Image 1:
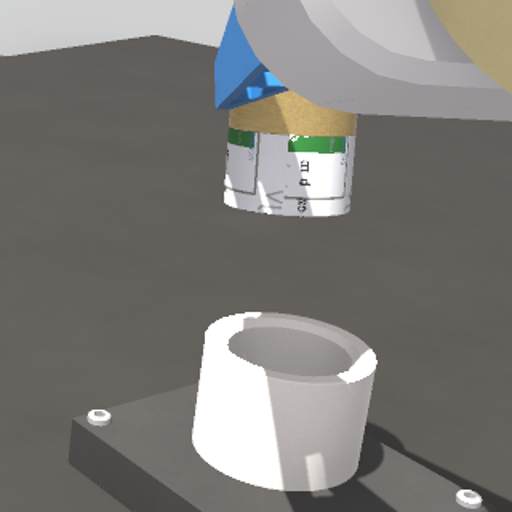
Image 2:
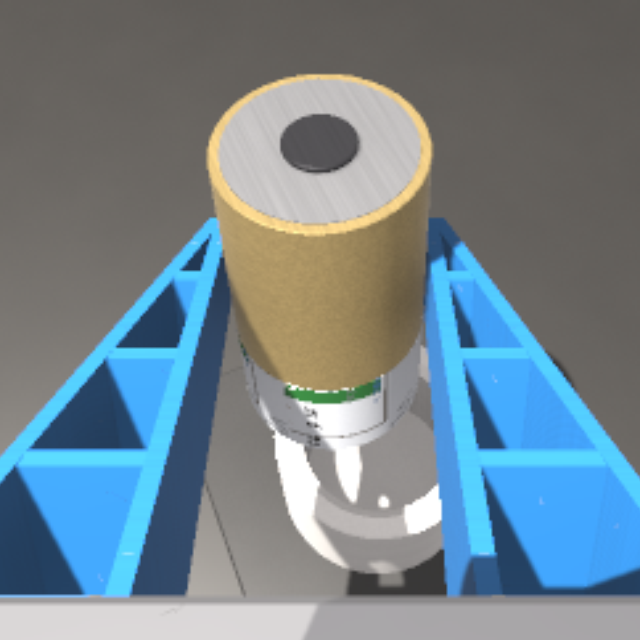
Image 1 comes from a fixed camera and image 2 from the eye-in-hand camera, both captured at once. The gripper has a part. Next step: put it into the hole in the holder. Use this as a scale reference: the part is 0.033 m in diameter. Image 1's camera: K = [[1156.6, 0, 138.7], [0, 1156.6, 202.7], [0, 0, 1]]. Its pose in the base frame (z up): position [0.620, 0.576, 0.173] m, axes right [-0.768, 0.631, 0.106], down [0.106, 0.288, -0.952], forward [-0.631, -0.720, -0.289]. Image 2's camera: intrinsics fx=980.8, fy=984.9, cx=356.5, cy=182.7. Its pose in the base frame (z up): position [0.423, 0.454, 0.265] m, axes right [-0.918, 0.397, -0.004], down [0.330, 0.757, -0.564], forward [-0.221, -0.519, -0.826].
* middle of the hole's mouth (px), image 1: [290, 345]
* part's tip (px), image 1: [286, 206]
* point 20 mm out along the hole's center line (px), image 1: [301, 278]
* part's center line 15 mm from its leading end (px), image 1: [290, 150]
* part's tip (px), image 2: [333, 371]
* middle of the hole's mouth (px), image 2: [378, 431]
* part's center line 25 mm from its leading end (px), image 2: [328, 293]
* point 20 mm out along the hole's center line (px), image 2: [380, 397]
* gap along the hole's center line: 41.7 mm
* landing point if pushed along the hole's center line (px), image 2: [337, 446]
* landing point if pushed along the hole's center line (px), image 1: [264, 351]
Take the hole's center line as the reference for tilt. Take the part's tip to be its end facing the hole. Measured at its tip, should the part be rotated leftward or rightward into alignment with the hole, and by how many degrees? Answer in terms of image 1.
Leftward, 4°
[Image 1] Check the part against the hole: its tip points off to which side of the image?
Right
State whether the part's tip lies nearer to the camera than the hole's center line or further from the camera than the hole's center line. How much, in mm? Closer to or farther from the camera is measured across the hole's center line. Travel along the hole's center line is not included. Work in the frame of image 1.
nearer, 7.4 mm
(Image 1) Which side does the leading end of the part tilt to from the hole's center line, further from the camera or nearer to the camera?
nearer
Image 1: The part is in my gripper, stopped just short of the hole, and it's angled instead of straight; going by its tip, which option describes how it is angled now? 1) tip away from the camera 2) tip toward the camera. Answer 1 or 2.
2
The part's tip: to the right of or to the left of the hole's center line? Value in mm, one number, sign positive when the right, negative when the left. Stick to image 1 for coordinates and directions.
-6.9
